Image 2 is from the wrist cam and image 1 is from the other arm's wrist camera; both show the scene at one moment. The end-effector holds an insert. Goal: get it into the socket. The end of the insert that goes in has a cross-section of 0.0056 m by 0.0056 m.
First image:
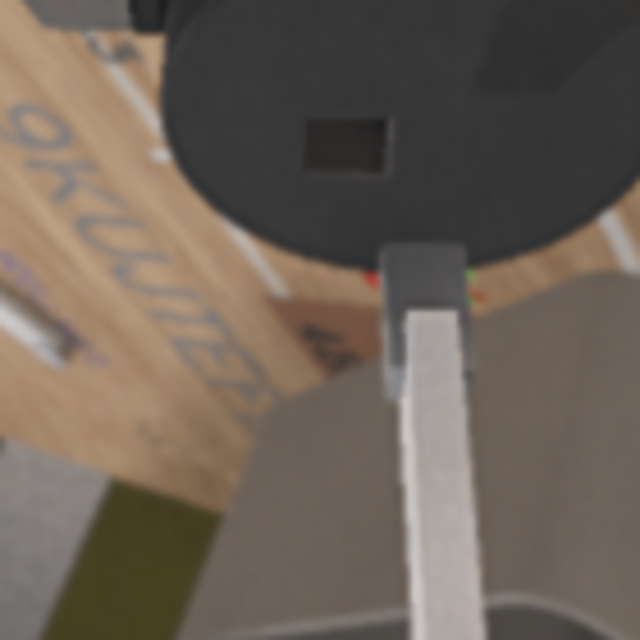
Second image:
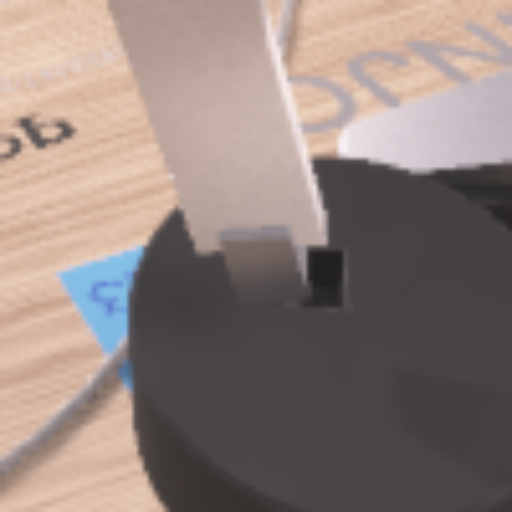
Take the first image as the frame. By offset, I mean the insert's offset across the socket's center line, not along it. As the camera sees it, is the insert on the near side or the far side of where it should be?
the far side
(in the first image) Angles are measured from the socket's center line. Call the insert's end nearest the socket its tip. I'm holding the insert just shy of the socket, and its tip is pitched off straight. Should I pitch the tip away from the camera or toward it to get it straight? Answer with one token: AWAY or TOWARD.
AWAY
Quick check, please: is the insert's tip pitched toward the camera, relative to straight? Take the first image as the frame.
Yes
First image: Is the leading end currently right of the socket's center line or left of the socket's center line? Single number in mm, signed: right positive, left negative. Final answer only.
4.8
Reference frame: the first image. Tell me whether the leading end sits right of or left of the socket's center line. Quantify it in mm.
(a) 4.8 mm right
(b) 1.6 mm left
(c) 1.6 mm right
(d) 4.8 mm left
a
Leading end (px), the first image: (421, 259)
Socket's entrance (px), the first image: (347, 148)
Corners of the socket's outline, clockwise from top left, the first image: (307, 120), (389, 122), (385, 176), (306, 174)
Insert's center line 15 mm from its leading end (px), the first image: (436, 474)
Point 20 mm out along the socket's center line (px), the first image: (356, 388)
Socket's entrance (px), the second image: (308, 275)
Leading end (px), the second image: (273, 274)
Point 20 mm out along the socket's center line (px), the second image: (317, 132)
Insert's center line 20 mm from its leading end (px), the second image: (225, 125)
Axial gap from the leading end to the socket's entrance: 7.3 mm
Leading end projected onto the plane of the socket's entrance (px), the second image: (272, 323)
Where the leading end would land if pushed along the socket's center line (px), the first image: (414, 179)
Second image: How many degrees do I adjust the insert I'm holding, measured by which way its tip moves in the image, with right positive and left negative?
-11°
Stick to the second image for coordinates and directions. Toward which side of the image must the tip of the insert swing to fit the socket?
Left
